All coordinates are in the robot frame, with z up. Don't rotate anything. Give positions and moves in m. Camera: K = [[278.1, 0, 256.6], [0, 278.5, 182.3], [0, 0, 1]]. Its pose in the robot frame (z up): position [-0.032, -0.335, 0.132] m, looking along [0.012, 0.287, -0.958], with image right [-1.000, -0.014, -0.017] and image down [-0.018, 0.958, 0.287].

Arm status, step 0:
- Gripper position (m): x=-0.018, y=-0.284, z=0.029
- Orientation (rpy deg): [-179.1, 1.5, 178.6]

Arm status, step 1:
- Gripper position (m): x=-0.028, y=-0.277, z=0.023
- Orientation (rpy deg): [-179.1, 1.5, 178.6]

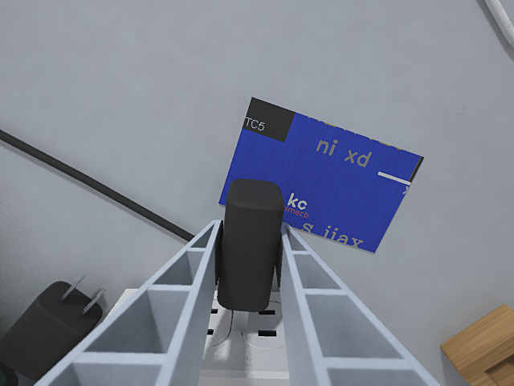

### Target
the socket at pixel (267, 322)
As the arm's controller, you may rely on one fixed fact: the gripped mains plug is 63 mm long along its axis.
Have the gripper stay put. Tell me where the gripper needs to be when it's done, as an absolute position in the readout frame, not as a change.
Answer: x=-0.028, y=-0.277, z=0.023
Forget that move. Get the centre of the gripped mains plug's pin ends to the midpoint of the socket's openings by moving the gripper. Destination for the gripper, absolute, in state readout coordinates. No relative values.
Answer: x=-0.041, y=-0.275, z=0.022
